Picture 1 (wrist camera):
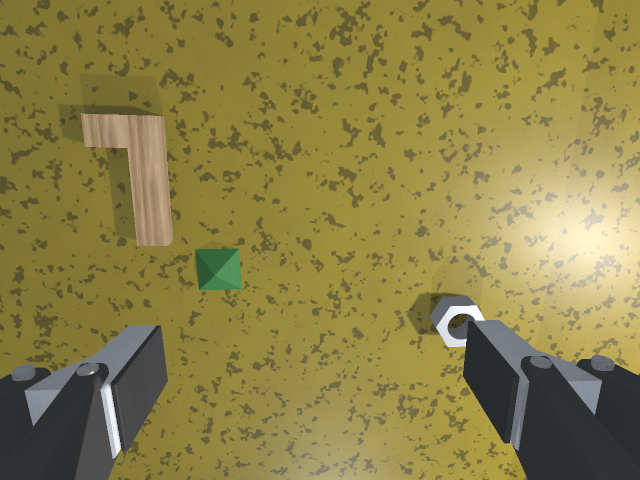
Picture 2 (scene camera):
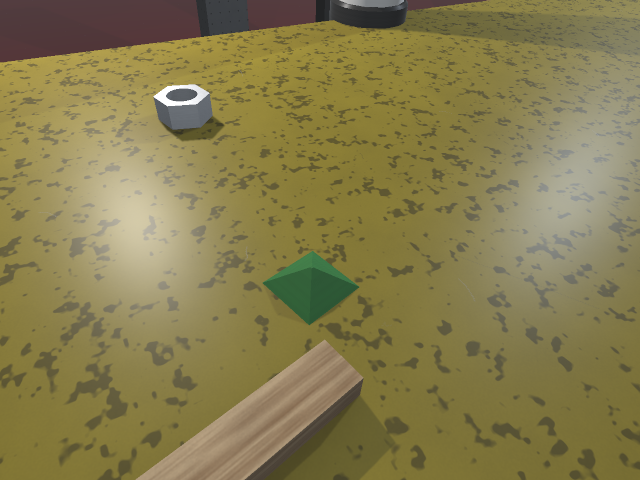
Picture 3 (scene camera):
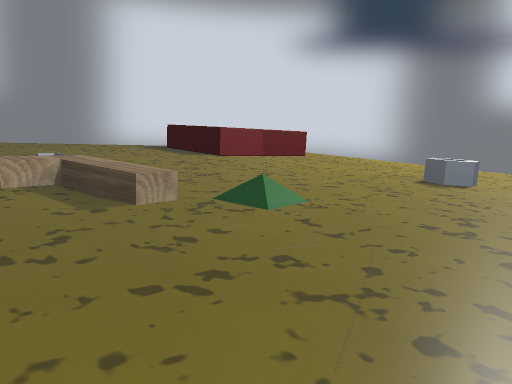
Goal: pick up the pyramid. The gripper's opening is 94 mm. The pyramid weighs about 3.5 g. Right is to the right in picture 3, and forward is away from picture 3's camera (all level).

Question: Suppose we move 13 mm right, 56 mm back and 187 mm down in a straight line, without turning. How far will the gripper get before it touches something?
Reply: About 161 mm
